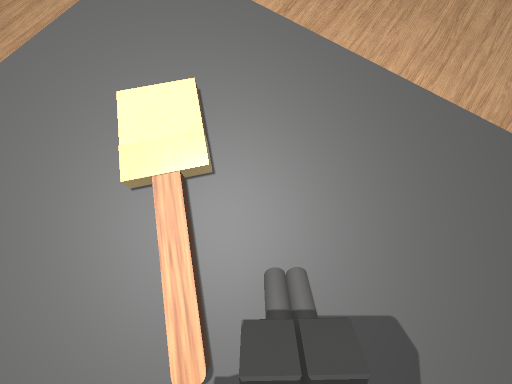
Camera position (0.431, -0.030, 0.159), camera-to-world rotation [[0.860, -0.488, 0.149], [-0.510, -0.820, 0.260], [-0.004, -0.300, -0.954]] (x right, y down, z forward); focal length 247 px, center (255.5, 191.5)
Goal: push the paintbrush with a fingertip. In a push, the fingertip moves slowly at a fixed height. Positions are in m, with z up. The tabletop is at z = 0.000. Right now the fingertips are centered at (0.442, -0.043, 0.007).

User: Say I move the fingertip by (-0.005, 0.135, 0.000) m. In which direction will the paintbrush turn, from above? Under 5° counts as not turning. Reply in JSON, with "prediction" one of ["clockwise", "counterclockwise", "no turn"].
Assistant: {"prediction": "counterclockwise"}

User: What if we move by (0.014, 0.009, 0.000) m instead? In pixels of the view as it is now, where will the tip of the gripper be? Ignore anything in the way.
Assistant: (297, 252)
